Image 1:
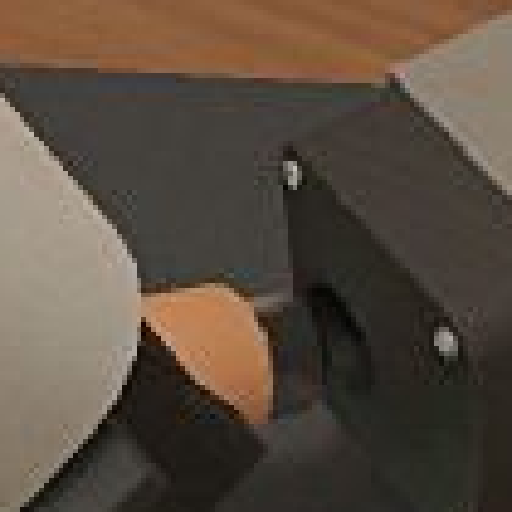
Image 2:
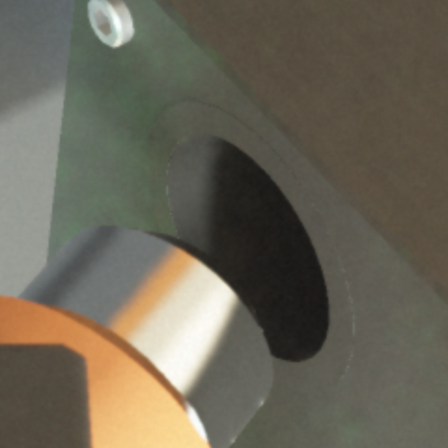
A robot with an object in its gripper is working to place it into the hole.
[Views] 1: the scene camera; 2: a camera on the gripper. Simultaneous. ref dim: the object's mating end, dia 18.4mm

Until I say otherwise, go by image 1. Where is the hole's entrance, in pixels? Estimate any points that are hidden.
(341, 336)
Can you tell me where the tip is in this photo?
(304, 350)
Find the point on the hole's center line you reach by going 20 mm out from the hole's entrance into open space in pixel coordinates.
(228, 393)
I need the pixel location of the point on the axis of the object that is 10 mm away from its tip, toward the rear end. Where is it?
(248, 361)
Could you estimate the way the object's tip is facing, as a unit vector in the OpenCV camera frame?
[0.80, -0.17, 0.57]
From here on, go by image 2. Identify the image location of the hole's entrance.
(245, 248)
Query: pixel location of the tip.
(183, 298)
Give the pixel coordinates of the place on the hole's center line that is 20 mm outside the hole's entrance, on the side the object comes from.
(24, 370)
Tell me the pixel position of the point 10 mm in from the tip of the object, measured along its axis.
(107, 389)
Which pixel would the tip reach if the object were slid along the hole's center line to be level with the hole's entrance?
(253, 259)
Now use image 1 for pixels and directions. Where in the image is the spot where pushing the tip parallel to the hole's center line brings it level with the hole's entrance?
(340, 332)
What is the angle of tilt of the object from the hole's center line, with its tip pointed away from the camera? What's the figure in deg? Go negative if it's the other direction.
15
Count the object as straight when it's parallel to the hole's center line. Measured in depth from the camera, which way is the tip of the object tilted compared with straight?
Away from the camera
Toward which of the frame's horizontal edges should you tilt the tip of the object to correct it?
Toward the top edge
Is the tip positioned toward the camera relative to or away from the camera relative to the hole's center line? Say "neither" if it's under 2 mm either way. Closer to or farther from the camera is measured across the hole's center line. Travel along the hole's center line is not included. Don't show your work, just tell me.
neither
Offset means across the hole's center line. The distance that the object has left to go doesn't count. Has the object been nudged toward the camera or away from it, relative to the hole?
Toward it
